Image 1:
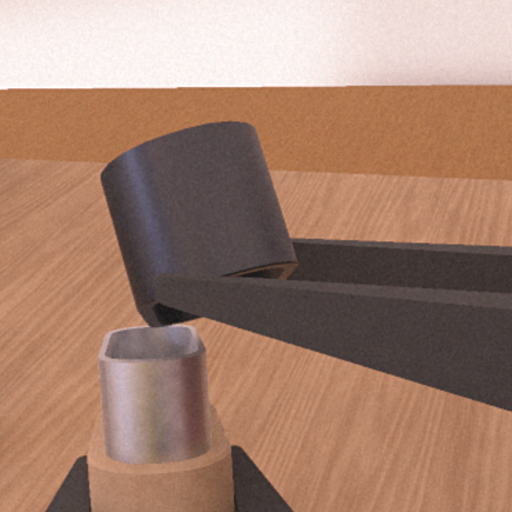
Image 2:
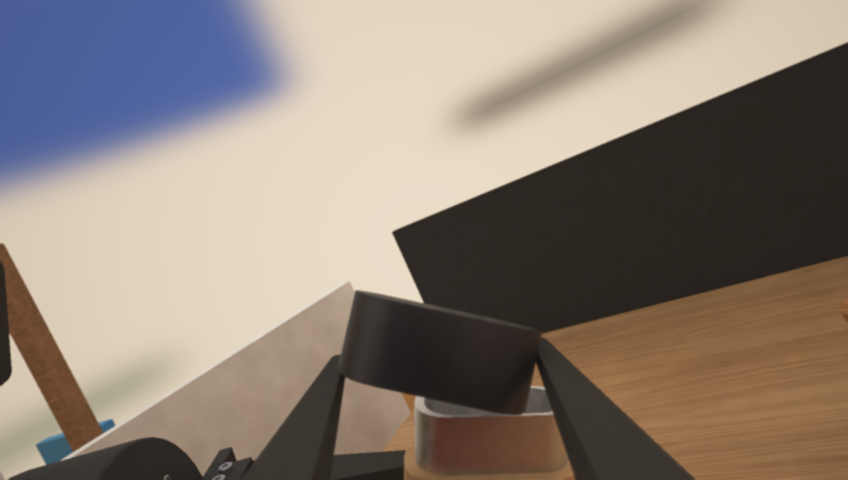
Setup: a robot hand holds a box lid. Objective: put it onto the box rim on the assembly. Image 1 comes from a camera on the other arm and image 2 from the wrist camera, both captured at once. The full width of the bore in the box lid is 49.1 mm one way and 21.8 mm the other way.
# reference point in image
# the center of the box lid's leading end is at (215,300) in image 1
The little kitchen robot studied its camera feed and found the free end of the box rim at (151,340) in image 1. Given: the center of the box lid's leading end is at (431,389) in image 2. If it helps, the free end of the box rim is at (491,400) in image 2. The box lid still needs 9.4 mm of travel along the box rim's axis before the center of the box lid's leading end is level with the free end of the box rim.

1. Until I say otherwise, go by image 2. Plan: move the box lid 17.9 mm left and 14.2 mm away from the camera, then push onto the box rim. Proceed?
No. That move goes the wrong way. Tilt the box lid's back end 12° left and 13° towards the camera, pivoting on its leading end. Move the box lid 17.9 mm right and 14.2 mm away from the camera. Then guide it straight on.
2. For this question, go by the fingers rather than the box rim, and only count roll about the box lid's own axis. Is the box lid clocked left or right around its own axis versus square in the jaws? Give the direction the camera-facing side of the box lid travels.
right
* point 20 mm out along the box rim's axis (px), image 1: (144,243)
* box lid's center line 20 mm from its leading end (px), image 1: (184,195)
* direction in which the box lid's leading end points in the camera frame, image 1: [0.27, 0.95, -0.14]
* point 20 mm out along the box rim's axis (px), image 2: (492,338)
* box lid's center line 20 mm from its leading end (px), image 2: (446,319)
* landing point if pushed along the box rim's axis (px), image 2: (431,420)
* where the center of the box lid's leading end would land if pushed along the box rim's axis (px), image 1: (218,352)
